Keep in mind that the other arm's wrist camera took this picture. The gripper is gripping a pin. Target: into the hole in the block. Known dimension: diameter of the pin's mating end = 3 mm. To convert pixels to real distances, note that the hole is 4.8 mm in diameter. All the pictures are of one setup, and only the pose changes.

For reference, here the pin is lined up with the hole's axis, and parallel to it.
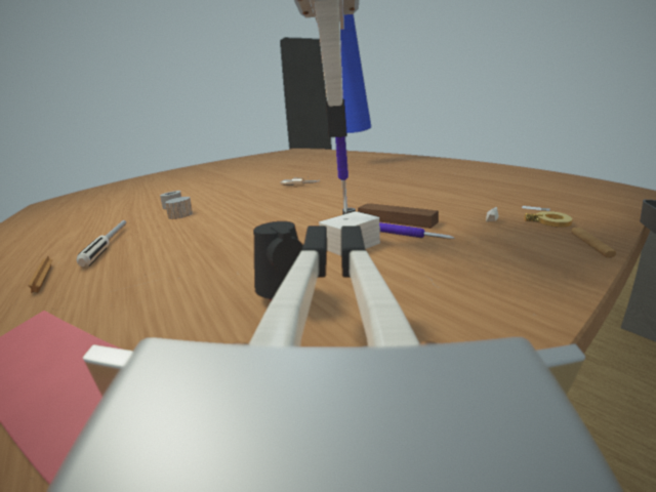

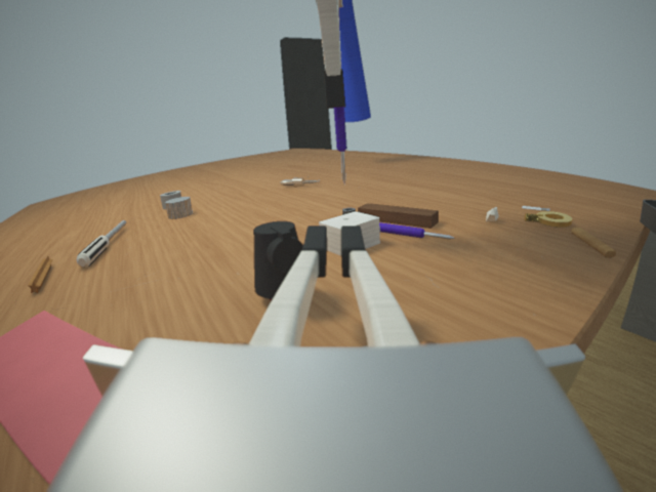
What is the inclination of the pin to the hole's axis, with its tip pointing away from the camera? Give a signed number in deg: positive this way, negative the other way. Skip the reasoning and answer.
0

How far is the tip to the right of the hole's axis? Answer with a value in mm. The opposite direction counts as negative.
+0.4

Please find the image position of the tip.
[344, 185]

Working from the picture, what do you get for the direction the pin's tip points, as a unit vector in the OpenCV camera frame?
[0.07, 0.94, 0.33]

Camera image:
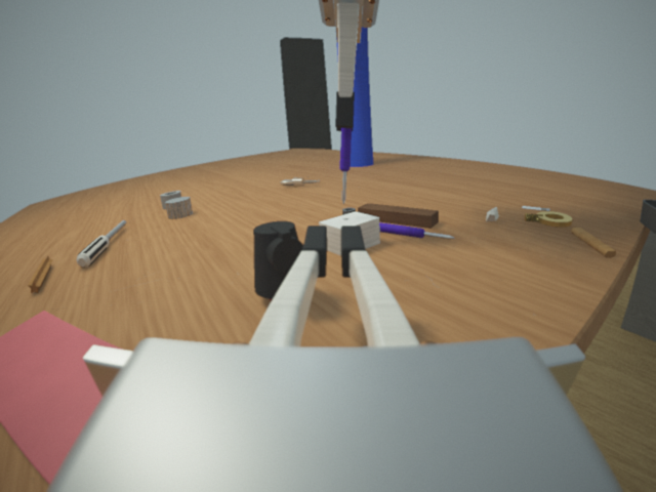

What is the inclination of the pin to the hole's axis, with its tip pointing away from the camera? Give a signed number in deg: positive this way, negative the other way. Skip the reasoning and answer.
-10

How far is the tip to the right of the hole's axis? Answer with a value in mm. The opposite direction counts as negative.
-1.4

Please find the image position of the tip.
[343, 205]

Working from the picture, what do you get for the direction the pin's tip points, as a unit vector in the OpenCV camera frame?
[-0.04, 0.99, 0.16]

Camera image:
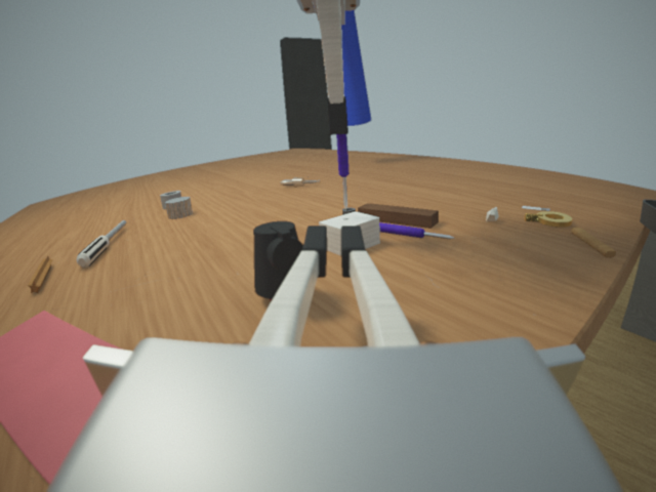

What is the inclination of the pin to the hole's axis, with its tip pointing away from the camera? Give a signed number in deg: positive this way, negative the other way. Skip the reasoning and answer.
0

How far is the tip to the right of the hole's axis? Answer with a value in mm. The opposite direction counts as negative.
+0.3

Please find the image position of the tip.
[346, 209]

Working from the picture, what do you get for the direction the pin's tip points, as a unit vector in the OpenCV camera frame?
[0.06, 0.94, 0.33]

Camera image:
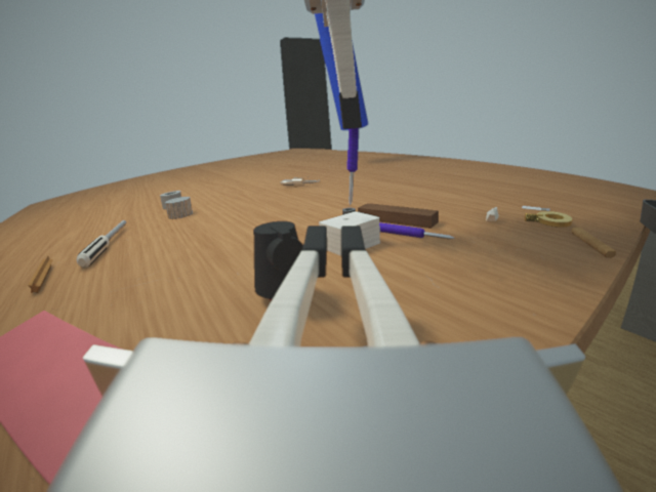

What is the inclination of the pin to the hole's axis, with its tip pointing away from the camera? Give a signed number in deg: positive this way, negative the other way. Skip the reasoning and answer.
-9

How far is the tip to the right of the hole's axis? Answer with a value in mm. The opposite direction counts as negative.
+3.7

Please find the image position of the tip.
[350, 206]

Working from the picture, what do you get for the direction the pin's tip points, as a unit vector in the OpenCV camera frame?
[-0.05, 0.98, 0.18]

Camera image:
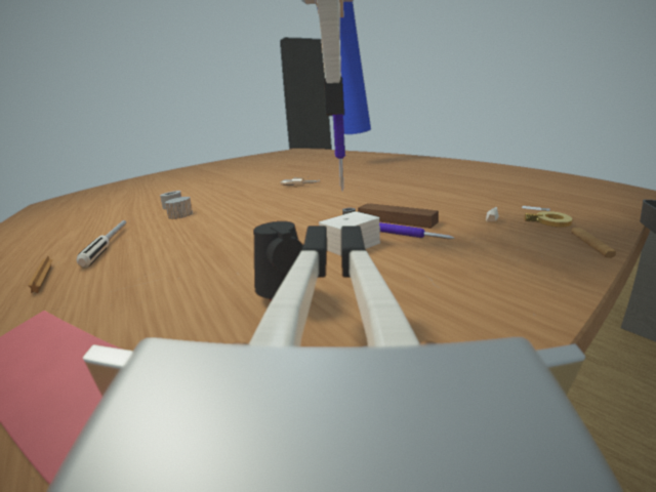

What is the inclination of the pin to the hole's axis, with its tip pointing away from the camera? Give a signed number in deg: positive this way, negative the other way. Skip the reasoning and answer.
-2

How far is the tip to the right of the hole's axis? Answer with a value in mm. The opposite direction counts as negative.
-1.5

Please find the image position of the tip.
[342, 192]

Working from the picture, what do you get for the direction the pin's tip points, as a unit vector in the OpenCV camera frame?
[0.06, 0.96, 0.29]

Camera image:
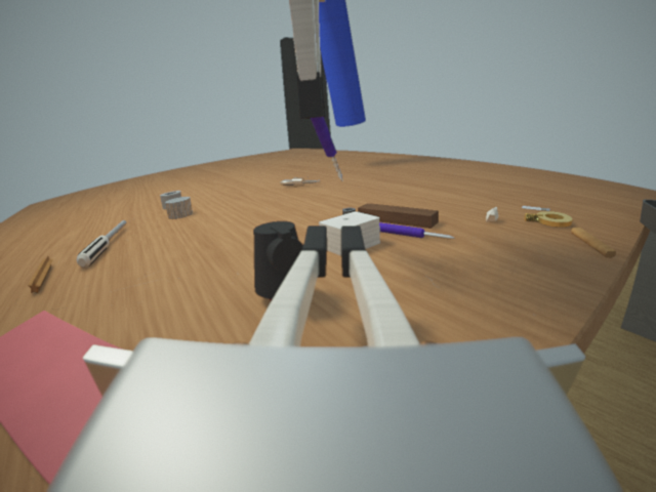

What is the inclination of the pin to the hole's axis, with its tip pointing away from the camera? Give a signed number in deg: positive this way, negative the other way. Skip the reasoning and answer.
+33

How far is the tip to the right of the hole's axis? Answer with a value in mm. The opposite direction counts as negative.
-0.8

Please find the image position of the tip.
[342, 181]

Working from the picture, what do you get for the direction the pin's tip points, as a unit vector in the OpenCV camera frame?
[0.30, 0.59, 0.75]

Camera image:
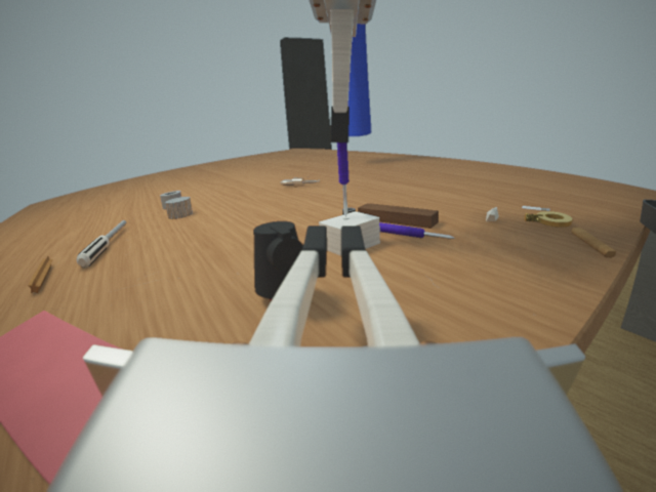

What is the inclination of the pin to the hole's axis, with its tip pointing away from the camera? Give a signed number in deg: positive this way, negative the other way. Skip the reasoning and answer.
-6

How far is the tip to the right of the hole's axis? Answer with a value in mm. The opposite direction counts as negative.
-0.1

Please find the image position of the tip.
[346, 217]

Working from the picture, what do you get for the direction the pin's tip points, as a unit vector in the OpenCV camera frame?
[0.06, 0.97, 0.23]
